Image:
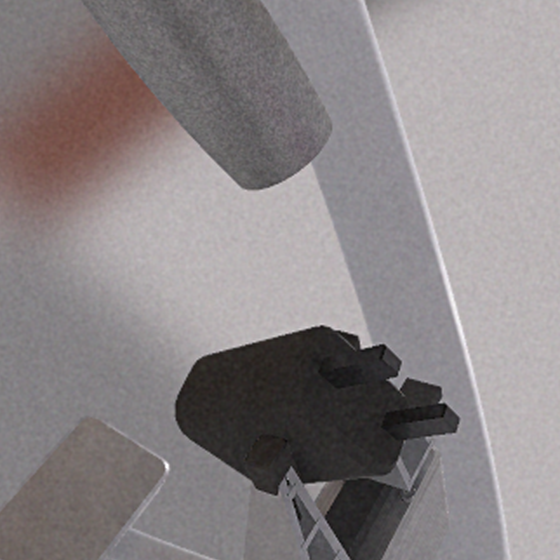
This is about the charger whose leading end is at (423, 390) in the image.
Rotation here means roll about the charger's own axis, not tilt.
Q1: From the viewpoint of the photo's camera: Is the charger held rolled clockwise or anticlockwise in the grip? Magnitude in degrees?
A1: anticlockwise, 10 deg
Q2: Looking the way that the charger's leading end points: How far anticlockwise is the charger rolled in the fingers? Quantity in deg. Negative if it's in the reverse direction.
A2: -10
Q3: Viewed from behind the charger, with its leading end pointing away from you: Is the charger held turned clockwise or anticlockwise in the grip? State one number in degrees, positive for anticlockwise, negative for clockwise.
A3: -10
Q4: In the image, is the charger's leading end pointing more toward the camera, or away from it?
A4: toward
